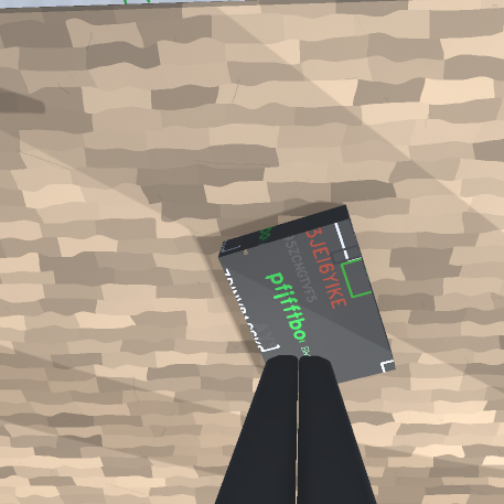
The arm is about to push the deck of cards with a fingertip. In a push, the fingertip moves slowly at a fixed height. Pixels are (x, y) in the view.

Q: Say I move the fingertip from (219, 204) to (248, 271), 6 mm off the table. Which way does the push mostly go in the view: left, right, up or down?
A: down

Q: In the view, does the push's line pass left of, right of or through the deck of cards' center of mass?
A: Left of it

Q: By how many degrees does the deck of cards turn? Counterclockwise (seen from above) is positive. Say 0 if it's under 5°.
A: 10
